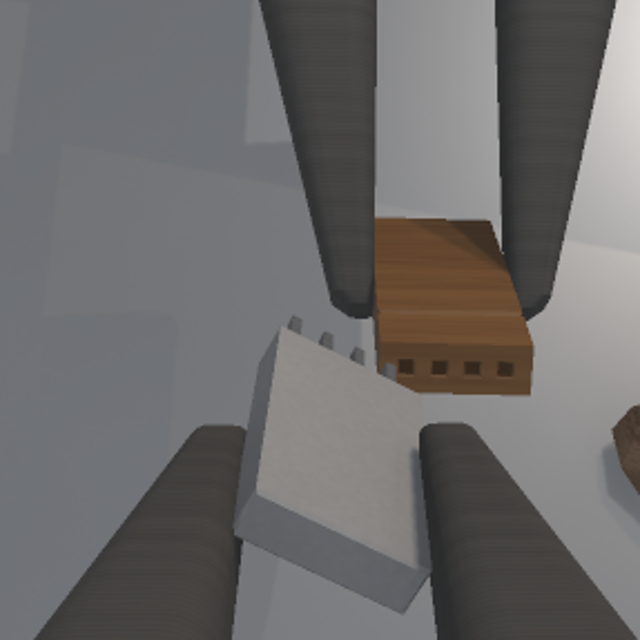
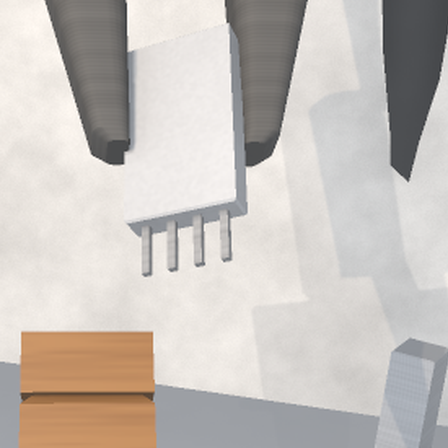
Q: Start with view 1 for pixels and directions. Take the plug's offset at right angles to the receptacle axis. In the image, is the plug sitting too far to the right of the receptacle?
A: No

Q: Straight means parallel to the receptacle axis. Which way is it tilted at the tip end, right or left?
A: right

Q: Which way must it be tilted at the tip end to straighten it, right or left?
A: left

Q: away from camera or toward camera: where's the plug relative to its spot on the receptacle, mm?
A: toward camera, 8 mm

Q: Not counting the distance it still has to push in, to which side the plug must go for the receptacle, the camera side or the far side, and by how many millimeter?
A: To the far side, 8 mm.

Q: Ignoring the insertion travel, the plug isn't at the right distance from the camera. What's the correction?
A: Move it farther from the camera.

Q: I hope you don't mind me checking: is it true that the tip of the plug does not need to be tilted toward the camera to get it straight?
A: Yes

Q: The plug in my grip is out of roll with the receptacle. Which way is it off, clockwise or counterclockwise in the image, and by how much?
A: Clockwise, by 26°.

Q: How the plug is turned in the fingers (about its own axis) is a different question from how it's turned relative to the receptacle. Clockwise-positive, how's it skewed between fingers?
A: +28°

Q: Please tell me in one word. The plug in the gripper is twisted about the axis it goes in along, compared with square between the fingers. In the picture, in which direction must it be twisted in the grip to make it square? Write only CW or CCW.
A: CCW

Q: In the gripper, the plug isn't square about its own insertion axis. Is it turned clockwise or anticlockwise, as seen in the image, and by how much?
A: clockwise, 28°
